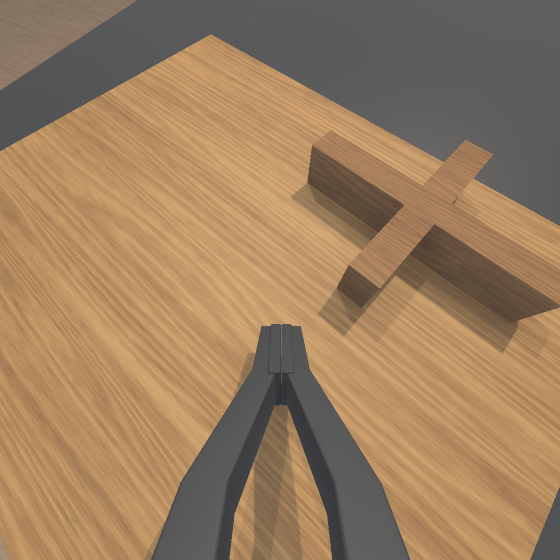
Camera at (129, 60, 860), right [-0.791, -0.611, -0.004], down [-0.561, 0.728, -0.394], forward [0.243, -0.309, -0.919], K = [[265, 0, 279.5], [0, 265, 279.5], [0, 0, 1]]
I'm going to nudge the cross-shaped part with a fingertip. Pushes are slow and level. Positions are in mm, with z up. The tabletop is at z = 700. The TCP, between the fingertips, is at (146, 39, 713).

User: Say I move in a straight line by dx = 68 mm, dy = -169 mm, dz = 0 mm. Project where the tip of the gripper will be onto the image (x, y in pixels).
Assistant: (341, 121)

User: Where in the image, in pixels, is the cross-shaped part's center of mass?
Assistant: (414, 221)

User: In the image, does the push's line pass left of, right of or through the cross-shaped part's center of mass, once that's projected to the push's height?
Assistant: Left of it

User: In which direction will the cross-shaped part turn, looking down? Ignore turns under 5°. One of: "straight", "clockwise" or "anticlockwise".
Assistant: clockwise
